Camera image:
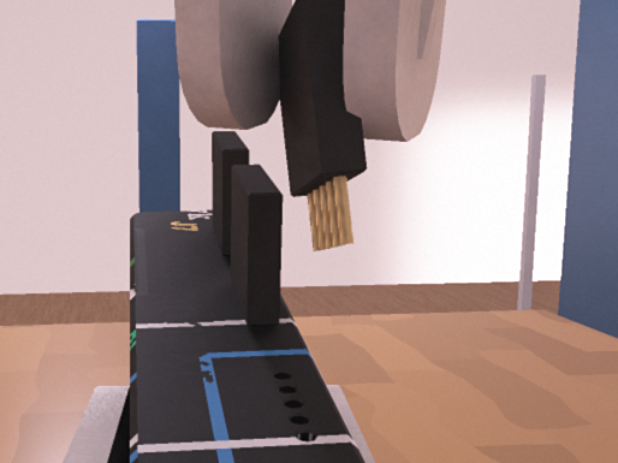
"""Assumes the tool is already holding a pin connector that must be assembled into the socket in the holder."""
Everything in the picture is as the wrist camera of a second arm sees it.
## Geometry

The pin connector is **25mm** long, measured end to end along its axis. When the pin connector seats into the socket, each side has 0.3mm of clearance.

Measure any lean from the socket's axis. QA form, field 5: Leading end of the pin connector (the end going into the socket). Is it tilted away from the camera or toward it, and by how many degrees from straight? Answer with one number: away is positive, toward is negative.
-19°

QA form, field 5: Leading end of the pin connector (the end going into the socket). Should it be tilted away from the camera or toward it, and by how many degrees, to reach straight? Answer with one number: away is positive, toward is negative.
19°

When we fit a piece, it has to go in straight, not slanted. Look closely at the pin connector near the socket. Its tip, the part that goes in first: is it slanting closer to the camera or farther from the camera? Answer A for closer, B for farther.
A

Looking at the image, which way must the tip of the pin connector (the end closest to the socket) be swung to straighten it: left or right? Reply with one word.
left

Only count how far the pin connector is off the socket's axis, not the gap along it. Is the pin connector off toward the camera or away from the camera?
away from the camera

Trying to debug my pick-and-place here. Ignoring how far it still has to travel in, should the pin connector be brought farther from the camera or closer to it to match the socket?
Closer

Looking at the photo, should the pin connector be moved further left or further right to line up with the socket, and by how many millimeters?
Further left, 3.5 mm

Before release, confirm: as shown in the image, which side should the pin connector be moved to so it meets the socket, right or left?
Left

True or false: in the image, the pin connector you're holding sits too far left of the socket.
False
